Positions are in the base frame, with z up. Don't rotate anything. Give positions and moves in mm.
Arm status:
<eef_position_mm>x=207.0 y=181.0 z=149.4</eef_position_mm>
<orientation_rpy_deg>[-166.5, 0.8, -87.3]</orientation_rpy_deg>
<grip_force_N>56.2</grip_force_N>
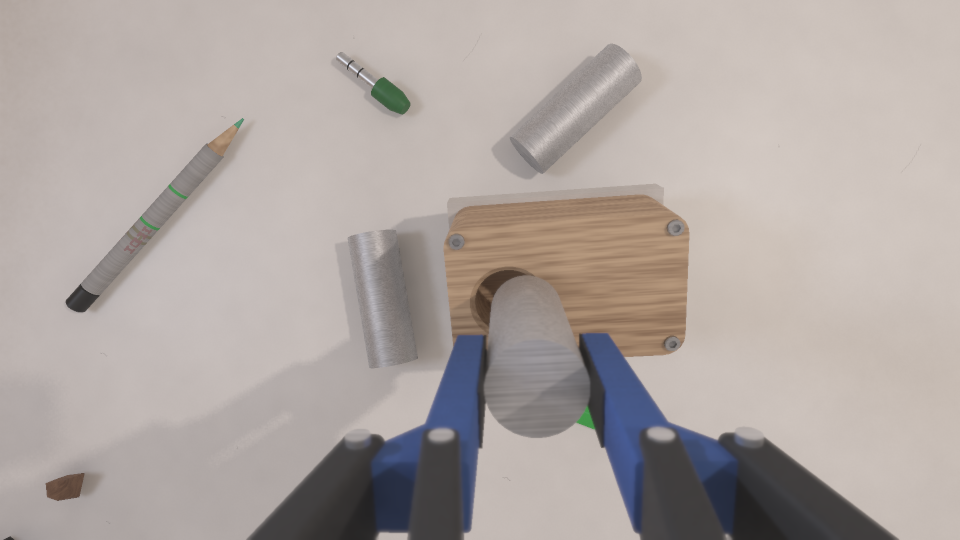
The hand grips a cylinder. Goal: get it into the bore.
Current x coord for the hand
207.0 mm
